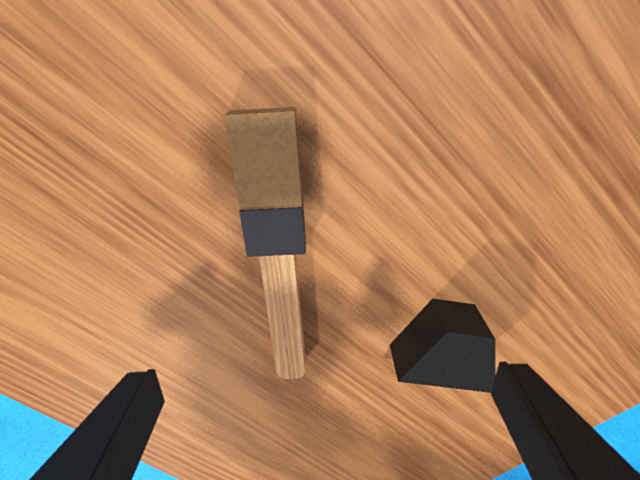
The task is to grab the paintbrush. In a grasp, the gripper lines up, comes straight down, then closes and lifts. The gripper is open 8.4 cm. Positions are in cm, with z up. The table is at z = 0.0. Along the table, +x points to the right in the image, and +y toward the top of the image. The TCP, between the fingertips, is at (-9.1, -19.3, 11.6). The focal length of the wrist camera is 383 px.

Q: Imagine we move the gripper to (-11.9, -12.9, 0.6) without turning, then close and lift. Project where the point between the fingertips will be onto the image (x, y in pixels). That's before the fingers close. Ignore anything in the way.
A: (257, 70)

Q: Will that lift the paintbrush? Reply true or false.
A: false

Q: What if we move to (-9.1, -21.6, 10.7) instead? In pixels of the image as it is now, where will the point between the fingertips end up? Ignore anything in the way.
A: (325, 409)

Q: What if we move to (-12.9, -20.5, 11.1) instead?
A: (188, 396)

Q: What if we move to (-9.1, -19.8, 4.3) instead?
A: (323, 251)

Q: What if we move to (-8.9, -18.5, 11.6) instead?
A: (333, 354)

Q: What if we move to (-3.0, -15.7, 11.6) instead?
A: (617, 254)

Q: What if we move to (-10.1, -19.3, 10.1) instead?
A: (289, 340)

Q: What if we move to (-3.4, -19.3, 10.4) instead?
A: (528, 346)
